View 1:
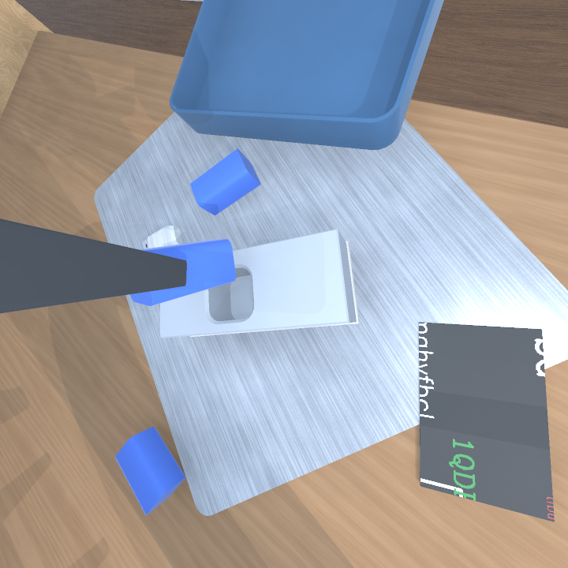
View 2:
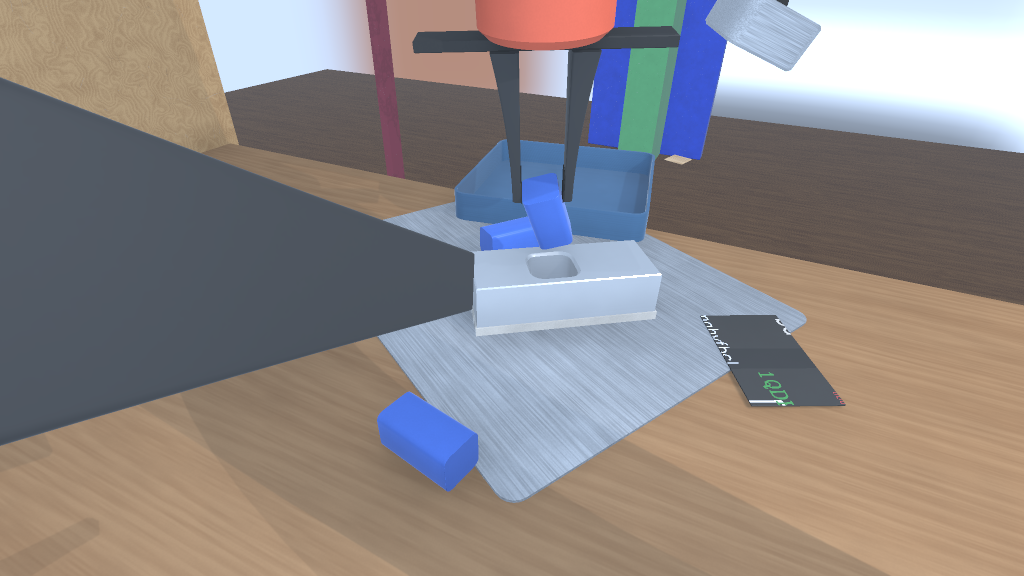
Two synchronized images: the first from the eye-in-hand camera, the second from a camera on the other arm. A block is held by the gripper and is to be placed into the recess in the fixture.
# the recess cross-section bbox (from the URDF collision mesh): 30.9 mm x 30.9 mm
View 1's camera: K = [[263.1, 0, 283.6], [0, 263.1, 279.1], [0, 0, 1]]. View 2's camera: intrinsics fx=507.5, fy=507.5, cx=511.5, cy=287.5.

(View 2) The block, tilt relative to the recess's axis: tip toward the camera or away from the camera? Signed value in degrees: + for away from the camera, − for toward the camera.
23
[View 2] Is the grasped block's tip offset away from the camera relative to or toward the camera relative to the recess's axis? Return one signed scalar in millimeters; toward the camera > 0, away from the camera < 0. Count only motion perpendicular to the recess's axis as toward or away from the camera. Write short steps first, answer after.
View 2: tip at (555, 234), recess at (552, 264)
View 1: tip at (220, 260), recess at (227, 294)
Let g be the gap along the axis, d the offset away from view 2's camera, and s the offset to the right in view 2
s ≈ 0.4 mm
In view 2 it looks 20.9 mm out along the axis: 0.86 g + 0.51 d = 20.9
In view 1 it looks -17.9 mm across the axis (down is positive): -1.0 d + 0.04 s = -17.9
Solving: g = 13.7 mm, d = 17.9 mm
=> -17.9
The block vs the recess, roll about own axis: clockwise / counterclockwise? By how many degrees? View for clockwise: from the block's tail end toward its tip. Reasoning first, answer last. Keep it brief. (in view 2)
Across its tip, its midline runs from (538, 238) to (571, 230)
Matched to the recess, that would run from (539, 240) to (570, 228)
So it's rolled about 11° clockwise
=> clockwise, 11°
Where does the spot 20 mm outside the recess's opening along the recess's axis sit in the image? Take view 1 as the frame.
(206, 291)
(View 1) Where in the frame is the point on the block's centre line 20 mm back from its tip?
(188, 267)
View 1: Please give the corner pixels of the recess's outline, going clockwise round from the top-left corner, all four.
(206, 272), (249, 265), (252, 317), (207, 322)
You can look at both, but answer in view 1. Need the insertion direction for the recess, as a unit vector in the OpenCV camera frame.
[0.37, 0.13, 0.92]
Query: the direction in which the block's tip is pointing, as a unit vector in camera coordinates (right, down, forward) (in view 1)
[0.63, -0.22, 0.74]
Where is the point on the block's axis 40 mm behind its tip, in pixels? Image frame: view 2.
(541, 193)
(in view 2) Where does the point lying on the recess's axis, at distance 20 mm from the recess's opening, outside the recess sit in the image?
(554, 238)
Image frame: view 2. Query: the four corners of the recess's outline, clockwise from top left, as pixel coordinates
(525, 255), (568, 251), (580, 274), (534, 278)
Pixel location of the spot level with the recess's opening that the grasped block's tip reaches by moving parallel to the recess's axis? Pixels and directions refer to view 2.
(553, 251)
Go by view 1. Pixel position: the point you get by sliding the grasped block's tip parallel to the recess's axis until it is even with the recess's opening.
(233, 265)
